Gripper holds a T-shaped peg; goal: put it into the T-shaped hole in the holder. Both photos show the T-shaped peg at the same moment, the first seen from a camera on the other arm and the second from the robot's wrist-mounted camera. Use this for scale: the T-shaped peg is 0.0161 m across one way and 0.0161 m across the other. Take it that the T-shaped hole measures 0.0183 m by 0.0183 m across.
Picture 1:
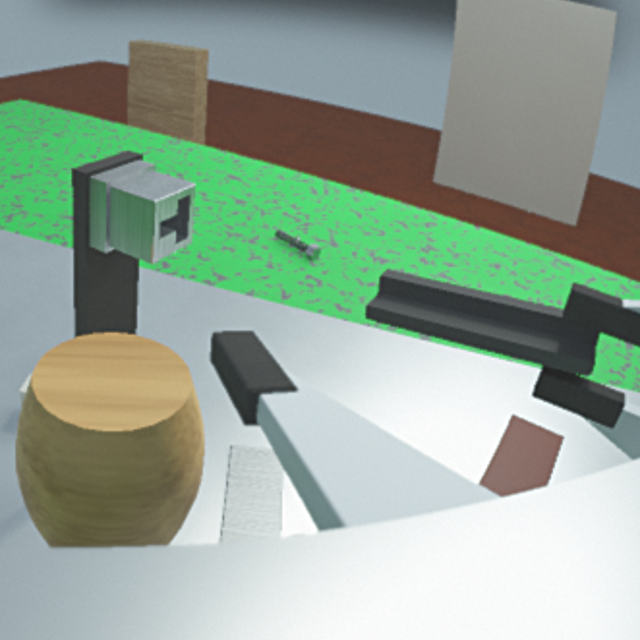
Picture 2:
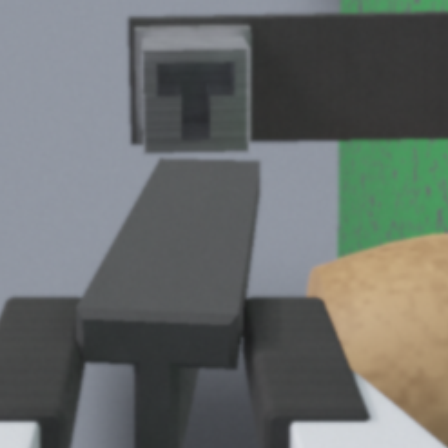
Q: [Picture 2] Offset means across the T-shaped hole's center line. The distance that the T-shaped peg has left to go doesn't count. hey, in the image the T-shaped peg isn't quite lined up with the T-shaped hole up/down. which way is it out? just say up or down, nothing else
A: down
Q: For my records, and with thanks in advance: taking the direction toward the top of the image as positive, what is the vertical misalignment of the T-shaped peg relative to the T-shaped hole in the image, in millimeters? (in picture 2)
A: -3.1 mm
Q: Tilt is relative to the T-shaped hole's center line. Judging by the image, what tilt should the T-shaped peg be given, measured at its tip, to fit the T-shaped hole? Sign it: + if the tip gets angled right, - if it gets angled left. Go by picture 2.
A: -6.6°
